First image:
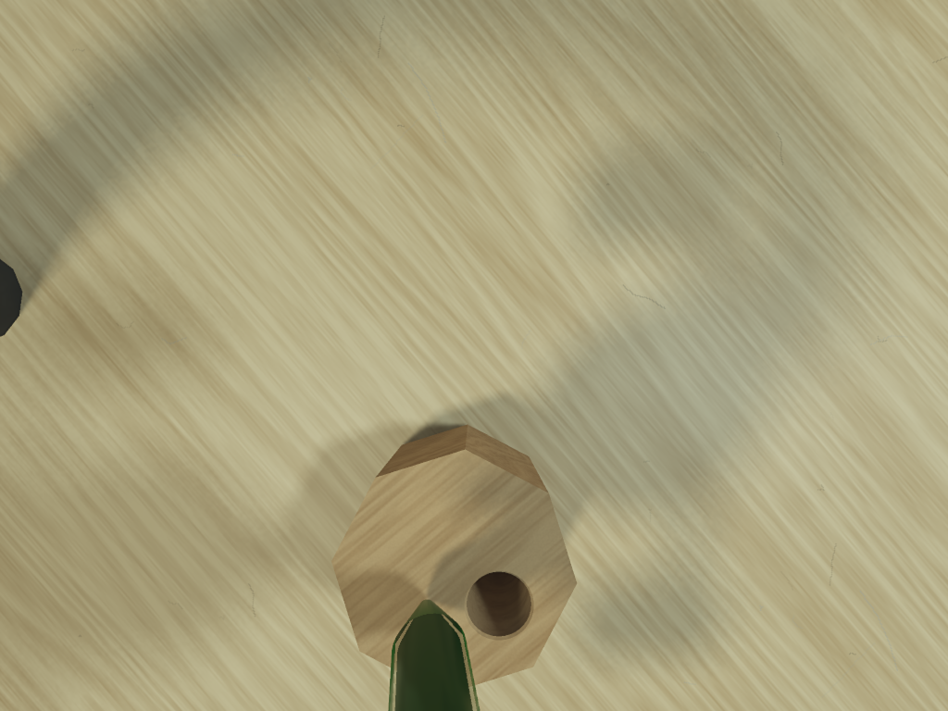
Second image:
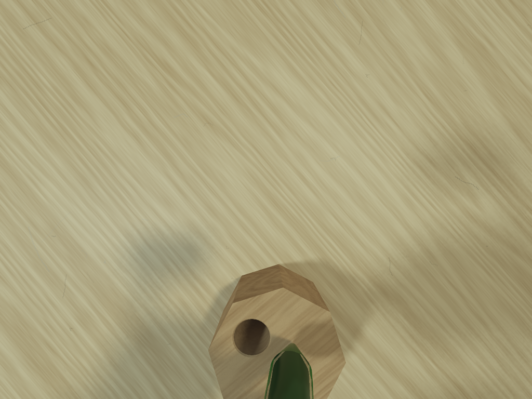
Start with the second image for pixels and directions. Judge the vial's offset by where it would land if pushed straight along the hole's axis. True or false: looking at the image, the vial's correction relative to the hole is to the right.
False

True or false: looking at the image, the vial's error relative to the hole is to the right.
True

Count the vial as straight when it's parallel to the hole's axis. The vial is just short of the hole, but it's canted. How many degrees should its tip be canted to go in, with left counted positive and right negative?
+9°

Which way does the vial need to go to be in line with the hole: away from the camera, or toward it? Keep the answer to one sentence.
It needs to go toward the camera.

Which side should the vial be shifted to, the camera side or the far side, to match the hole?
The camera side, 3.8 mm.
